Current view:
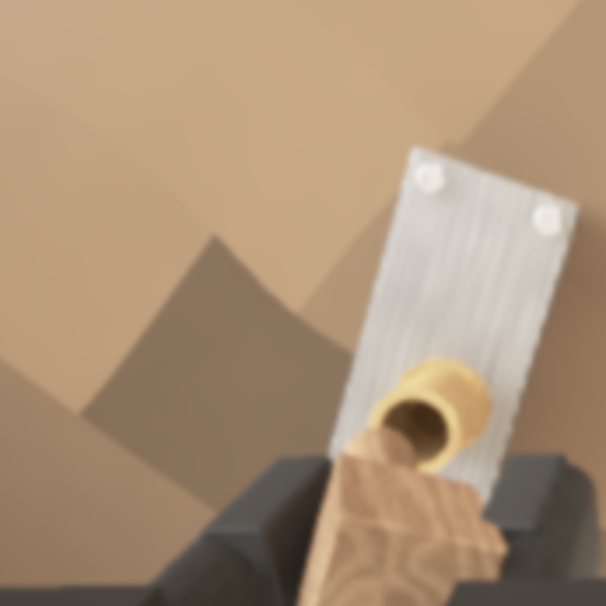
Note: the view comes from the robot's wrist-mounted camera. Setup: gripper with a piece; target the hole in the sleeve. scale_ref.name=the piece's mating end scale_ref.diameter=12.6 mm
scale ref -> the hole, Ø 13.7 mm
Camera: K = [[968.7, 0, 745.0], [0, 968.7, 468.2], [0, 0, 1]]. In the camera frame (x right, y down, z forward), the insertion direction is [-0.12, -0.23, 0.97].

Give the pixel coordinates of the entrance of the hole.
[414, 431]

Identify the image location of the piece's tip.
[379, 459]

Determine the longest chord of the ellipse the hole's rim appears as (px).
72

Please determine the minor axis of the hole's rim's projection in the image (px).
66

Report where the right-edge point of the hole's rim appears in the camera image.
[450, 431]

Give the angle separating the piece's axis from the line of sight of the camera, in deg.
12

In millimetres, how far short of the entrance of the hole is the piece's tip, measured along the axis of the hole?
Can't tell exactly from this far: probably 3 to 25 mm. A closer look would settle it.

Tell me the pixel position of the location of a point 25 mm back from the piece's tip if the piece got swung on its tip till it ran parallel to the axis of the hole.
[342, 492]

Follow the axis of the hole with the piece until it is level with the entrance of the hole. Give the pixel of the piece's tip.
[393, 446]

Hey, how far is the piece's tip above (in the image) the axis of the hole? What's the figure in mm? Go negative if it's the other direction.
-3.0

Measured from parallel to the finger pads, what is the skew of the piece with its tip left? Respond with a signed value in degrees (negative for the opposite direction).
22

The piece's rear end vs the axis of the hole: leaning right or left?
Right

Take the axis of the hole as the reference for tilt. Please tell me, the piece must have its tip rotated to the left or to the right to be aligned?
To the right.

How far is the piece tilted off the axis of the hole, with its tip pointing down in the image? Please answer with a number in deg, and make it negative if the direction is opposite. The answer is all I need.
0

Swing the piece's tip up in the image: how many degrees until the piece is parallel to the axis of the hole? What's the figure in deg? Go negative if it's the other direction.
0
